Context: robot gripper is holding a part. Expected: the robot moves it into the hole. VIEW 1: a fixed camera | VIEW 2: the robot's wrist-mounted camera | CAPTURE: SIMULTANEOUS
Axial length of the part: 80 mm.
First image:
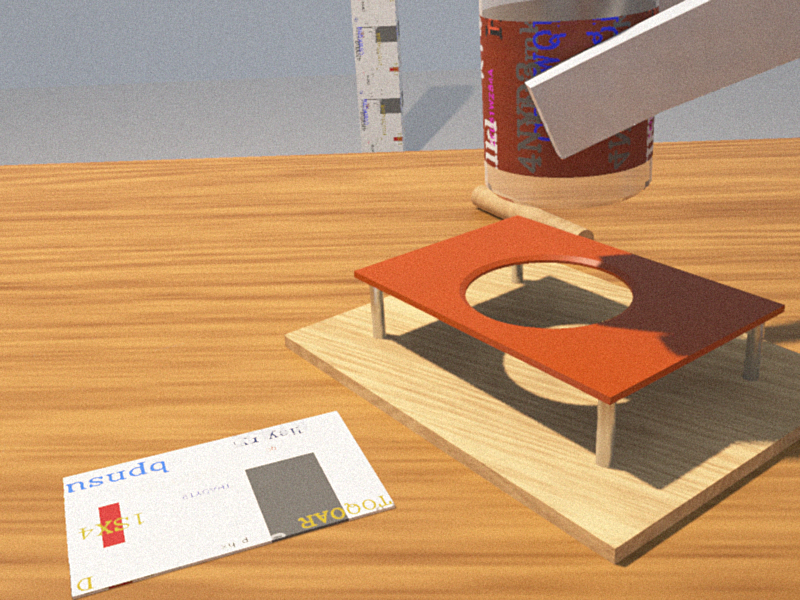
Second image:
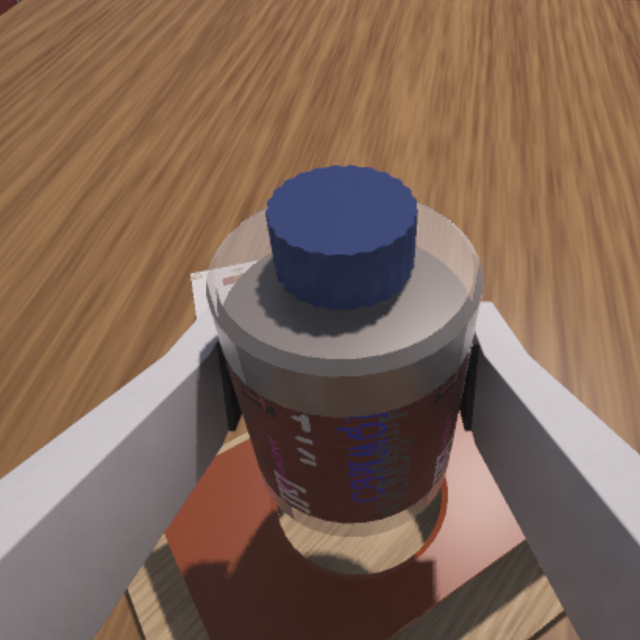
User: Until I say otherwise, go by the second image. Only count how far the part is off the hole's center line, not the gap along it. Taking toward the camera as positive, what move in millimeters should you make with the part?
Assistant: -5.7 mm
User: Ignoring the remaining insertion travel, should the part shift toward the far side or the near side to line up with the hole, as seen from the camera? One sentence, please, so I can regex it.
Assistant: It should shift toward the far side.
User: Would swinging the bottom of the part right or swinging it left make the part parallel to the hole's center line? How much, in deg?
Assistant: 1° right
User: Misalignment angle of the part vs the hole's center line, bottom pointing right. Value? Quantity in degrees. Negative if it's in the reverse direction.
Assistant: -1
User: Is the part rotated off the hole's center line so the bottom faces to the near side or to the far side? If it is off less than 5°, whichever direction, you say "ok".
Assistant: ok
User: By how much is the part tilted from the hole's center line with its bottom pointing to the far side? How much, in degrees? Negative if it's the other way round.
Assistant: -1
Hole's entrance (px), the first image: (547, 288)
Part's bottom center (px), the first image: (567, 184)
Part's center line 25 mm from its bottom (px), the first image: (567, 106)
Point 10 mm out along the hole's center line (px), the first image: (548, 260)
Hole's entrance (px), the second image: (358, 489)
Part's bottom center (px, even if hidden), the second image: (354, 449)
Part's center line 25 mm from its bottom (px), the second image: (351, 396)
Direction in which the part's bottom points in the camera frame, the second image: [0.00, 0.64, 0.77]
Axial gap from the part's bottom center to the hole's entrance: 35.8 mm
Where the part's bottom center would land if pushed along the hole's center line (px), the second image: (358, 505)
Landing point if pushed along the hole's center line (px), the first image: (564, 286)
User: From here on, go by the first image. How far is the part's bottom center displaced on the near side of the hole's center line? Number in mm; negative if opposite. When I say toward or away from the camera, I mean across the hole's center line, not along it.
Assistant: -1.4
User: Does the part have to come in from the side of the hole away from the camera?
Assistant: Yes
